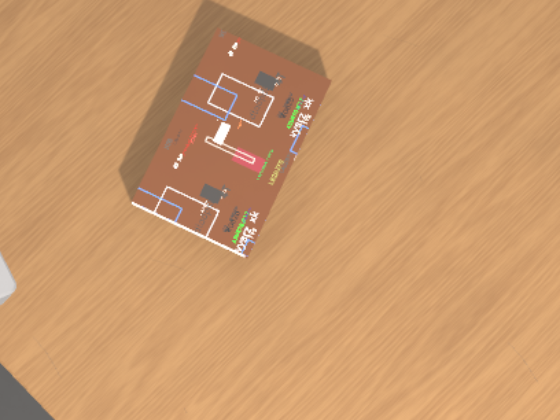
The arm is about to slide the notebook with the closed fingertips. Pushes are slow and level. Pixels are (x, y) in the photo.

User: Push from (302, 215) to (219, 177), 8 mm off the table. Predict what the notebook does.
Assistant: It slides, and turns clockwise by about 25° (seen from above).
